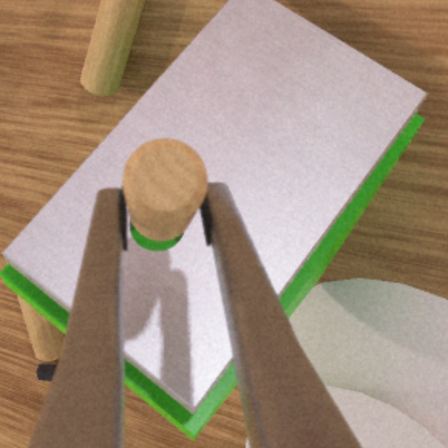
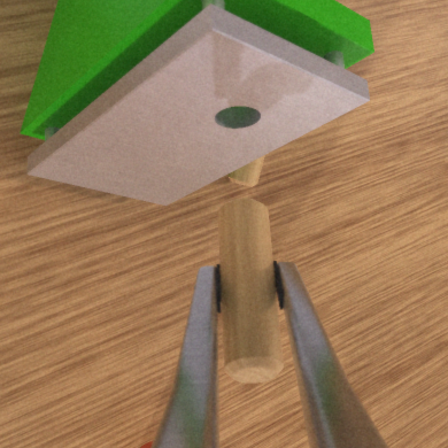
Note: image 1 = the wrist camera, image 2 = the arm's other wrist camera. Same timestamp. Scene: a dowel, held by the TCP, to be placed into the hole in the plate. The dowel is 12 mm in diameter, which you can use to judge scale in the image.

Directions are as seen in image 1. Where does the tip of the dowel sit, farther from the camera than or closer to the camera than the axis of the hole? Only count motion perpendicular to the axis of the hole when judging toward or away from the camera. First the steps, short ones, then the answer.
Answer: Image 1: leading end at [161, 208], hole at [157, 224]
Image 2: leading end at [242, 208], hole at [237, 117]
Let g be the gap along the axis, d the offset away from image 1's camera, and s the offset to the right in image 1
s ≈ 0.8 mm
In image 1 it looks 2.8 mm out along the axis: 0.34 g + 0.94 d - 0.01 s = 2.8
In image 2 it looks 21.5 mm out along the axis: 0.88 g + 0.47 d - 0.03 s = 21.5
Solving: g = 28.3 mm, d = -7.3 mm
Answer: Closer
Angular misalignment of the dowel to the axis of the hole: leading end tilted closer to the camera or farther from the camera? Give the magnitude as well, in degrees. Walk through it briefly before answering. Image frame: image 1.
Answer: Leading end at [161, 208]
30 mm back along its center line: [163, 188]
If it were straight, that would be at [159, 139]
The difference has a component of 46.7 px closer to the camera
At about 6.01 px/mm, that's 46.7 / 6.01 = 7.8 mm
Its tail end leans asin(7.8 / 30) = 15° that way, so its leading end points farther from the camera
Answer: Farther, 15 deg
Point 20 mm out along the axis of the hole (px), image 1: [156, 189]
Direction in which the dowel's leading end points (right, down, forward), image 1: [0.02, 0.21, 0.98]
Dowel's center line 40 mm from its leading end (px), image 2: [254, 370]
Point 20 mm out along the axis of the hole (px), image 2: [242, 188]
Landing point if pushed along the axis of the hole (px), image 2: [235, 104]
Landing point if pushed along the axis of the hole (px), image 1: [161, 255]
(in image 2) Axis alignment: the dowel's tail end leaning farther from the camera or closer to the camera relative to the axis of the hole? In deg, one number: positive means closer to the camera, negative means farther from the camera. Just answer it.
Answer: 15
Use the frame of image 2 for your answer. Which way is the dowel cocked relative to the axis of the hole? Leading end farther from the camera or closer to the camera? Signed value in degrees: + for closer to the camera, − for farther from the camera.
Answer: -15
